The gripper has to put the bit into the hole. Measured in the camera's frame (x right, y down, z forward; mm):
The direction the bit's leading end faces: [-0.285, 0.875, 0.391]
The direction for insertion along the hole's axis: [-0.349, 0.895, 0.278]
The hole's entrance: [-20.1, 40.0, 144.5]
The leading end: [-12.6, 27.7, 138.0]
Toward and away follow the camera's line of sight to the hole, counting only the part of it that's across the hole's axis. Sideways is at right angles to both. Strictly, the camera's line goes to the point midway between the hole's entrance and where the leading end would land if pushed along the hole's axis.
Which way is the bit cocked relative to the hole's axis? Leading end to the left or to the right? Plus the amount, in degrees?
Right, 3.2°
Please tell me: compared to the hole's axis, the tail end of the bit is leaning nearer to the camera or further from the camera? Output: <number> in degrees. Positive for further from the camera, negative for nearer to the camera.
-6.9
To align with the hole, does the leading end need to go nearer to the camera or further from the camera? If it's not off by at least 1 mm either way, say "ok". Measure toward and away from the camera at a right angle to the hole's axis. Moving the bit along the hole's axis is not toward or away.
Further
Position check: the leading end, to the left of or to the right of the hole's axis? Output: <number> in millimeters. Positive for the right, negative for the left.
2
